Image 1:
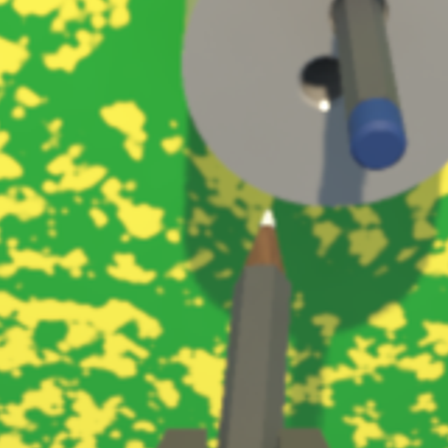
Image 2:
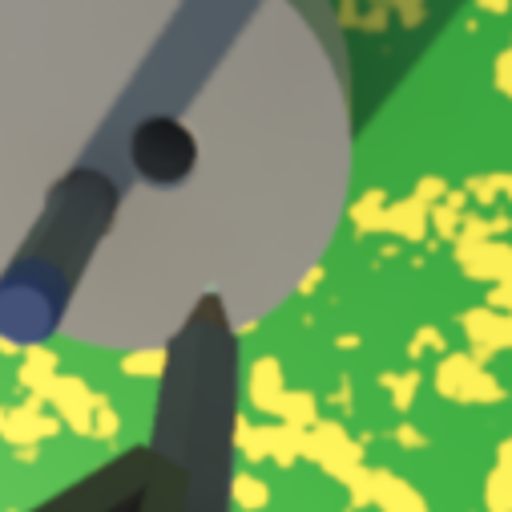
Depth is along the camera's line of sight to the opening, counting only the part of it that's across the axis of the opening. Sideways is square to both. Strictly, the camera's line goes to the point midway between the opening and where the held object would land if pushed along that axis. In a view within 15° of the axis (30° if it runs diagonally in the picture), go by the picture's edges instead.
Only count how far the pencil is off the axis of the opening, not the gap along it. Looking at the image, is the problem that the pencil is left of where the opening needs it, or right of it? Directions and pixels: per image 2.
It's right of it.
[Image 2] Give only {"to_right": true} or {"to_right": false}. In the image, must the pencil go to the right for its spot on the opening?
{"to_right": false}
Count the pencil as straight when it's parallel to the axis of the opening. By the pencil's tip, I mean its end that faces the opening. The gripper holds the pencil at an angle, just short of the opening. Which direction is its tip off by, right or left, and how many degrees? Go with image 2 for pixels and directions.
Left, 3 degrees
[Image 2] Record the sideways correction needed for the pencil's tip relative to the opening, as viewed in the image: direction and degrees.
Right, 3°
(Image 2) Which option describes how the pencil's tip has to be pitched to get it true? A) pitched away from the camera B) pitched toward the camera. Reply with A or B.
A
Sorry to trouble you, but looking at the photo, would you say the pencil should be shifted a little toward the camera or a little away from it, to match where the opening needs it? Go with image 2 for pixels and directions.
toward
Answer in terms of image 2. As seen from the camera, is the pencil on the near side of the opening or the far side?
far
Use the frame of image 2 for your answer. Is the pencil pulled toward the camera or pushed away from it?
pushed
